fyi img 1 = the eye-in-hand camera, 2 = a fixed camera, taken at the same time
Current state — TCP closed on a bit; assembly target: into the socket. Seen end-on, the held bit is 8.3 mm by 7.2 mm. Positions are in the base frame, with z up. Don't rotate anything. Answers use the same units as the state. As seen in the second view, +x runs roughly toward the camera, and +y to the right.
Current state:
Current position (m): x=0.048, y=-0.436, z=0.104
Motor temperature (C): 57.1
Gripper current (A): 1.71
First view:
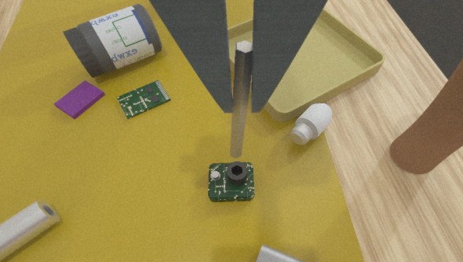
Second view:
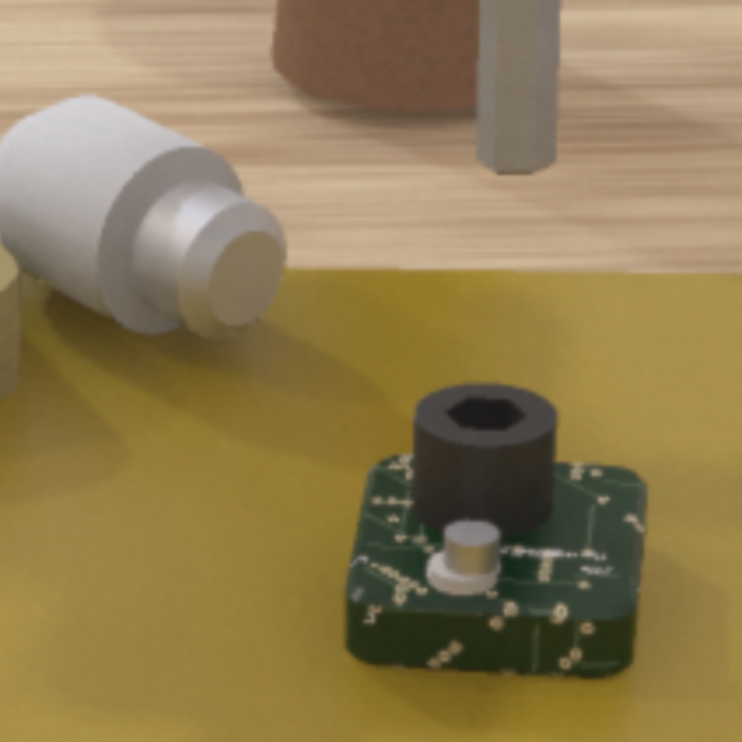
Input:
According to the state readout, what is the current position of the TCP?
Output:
x=0.048, y=-0.436, z=0.104
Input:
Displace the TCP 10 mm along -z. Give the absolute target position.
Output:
x=0.048, y=-0.436, z=0.094
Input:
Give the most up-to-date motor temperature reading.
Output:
57.1 C
